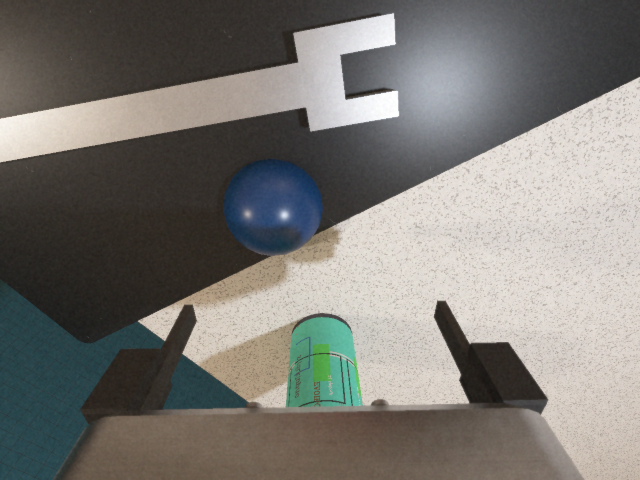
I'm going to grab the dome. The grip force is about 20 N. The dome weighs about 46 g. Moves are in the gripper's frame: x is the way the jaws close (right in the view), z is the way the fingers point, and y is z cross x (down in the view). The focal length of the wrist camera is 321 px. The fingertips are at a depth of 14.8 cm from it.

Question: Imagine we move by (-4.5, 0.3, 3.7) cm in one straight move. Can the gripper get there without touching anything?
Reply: Yes

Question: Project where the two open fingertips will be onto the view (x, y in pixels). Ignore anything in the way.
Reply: (137, 271) and (333, 268)

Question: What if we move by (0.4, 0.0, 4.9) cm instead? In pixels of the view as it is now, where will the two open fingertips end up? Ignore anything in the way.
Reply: (228, 255) and (413, 252)

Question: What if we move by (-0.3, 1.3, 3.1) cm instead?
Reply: (212, 291) and (407, 288)

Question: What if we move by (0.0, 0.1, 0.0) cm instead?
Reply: (196, 312) and (435, 308)
